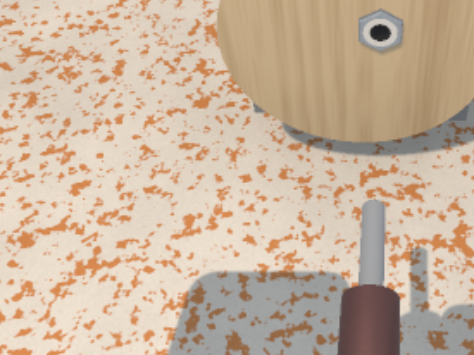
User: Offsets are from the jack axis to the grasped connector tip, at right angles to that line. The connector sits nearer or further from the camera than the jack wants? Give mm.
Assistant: Further, 0.8 mm.
